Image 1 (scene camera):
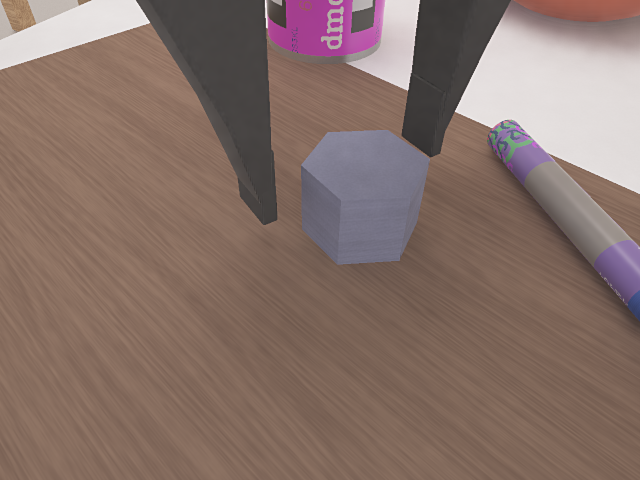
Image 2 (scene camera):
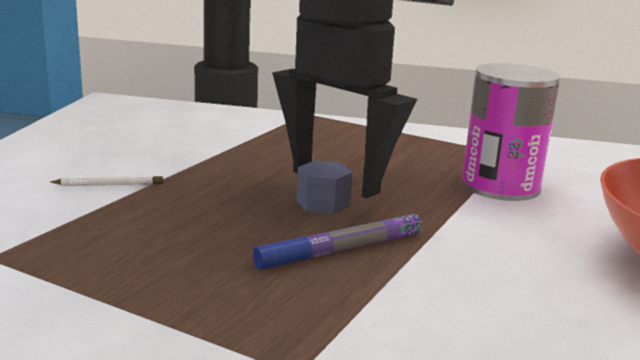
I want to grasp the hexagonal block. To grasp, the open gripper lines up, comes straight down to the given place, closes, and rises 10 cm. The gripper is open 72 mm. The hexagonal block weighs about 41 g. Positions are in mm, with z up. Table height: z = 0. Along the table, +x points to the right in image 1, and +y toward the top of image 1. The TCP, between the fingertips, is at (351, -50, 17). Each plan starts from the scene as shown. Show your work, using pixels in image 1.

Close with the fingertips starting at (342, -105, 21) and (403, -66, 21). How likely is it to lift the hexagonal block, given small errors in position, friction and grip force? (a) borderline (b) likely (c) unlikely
Open fingertips: (325, 271) and (488, 193)
Their height above the table: 21 mm
Way in: clear.
The fingers overlap it by 10 mm from their tips.
They meet a corner or a slope.
That's too steep for friction to hold.
Answer: c

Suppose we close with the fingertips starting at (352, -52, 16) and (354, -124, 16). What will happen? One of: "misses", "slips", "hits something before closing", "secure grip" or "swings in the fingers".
Open fingertips: (349, 179) and (365, 331)
Their height above the table: 16 mm
Way in: a finger hits the hexagonal block at (375, 139).
Answer: hits something before closing
